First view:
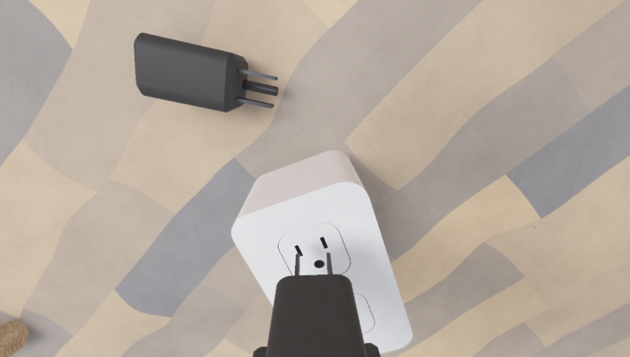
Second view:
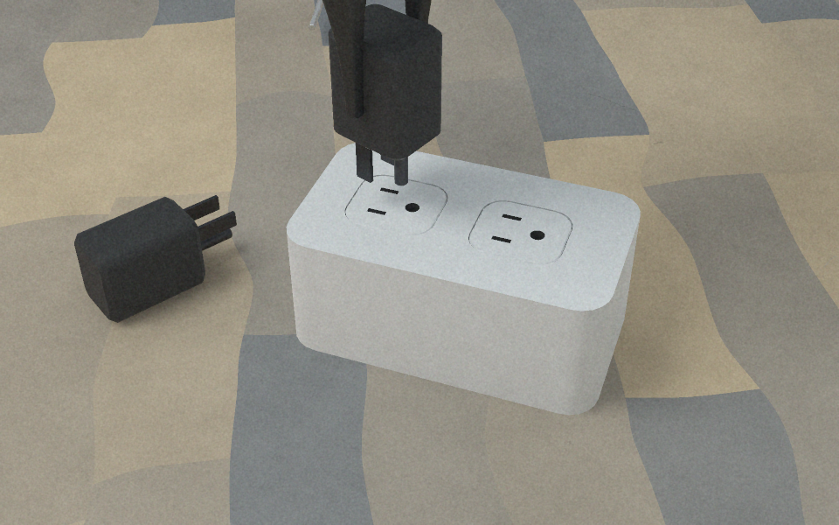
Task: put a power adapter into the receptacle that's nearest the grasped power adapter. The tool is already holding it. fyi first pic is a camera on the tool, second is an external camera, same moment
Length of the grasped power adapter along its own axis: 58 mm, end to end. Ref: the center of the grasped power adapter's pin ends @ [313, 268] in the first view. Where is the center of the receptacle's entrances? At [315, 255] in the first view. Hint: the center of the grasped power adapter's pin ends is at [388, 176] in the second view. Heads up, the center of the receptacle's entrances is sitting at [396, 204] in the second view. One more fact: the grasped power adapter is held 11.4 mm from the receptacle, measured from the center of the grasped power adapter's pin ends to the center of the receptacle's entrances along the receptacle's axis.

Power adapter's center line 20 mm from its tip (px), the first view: [314, 309]
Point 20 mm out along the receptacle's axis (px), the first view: [316, 289]
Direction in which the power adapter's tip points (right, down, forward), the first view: [-0.02, -0.37, 0.93]
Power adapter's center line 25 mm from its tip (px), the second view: [386, 116]
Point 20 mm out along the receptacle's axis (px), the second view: [395, 157]
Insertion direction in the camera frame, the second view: [0.00, 0.76, 0.65]
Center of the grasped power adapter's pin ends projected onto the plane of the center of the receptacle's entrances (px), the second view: [388, 202]
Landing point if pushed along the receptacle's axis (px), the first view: [312, 250]

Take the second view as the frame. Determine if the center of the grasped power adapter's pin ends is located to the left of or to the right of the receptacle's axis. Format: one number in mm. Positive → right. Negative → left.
-2.7

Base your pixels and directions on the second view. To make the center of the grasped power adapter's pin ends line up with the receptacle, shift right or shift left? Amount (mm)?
2.7 mm right

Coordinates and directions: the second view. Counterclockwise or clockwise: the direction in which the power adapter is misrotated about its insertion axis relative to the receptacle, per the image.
clockwise
